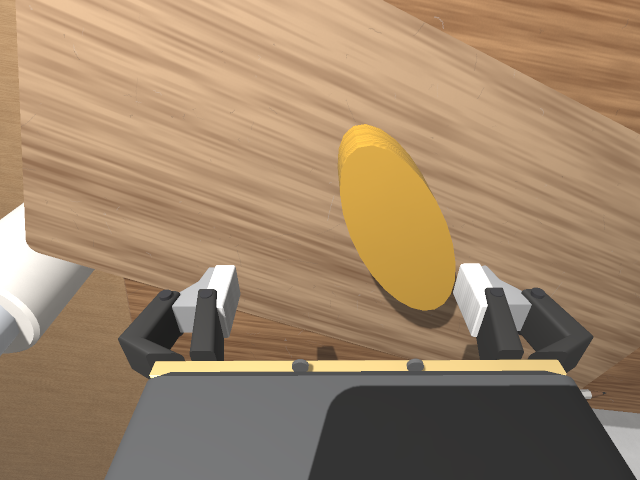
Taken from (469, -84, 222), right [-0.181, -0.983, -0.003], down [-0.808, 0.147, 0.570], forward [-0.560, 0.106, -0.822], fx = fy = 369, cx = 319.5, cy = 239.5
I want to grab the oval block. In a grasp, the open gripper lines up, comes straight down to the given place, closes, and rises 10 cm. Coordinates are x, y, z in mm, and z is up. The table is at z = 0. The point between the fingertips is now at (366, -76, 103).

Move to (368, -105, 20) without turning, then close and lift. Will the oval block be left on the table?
No.

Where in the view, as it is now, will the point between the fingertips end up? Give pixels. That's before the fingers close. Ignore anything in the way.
(386, 179)
